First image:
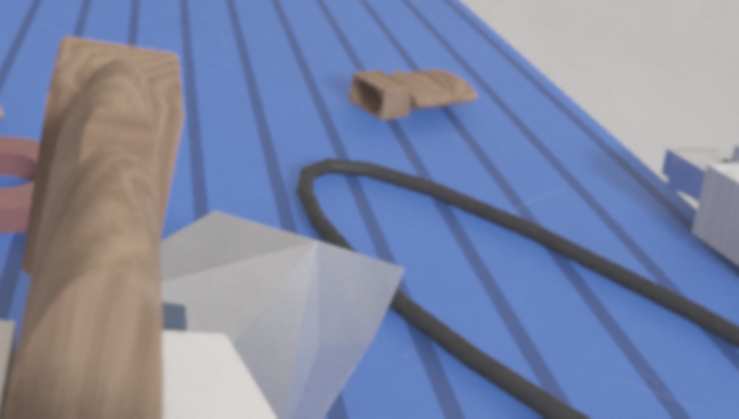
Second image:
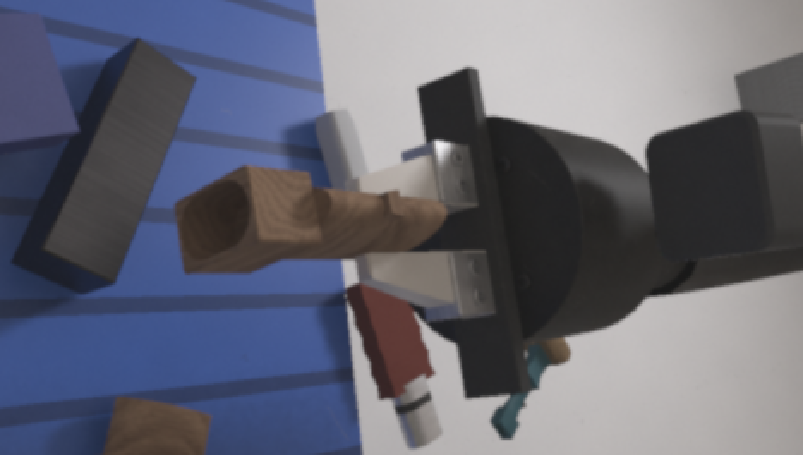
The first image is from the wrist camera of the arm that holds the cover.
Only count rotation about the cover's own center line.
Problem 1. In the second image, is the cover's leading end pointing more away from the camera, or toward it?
Toward
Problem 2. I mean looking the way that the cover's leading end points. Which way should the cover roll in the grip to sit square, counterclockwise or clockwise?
Counterclockwise
